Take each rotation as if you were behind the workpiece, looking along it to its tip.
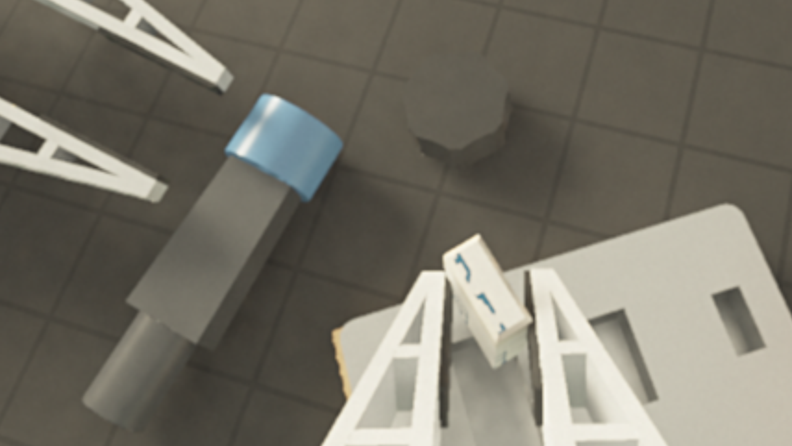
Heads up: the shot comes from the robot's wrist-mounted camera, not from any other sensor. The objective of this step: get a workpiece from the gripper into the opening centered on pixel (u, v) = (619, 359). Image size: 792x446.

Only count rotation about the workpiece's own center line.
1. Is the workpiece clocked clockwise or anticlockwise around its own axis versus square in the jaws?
anticlockwise
